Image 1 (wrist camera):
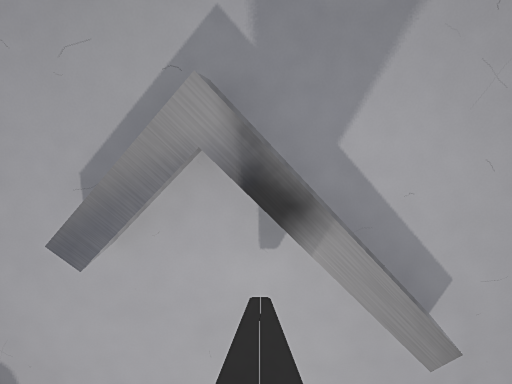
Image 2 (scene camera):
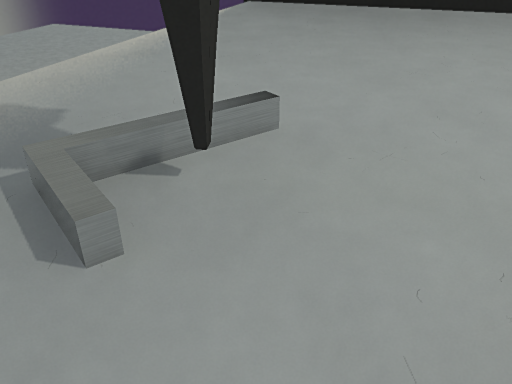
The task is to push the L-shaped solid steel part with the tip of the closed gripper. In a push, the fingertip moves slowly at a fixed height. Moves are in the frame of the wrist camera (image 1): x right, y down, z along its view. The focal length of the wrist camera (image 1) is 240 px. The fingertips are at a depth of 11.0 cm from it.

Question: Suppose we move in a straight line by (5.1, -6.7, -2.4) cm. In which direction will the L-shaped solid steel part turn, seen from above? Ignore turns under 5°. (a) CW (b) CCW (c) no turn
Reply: b
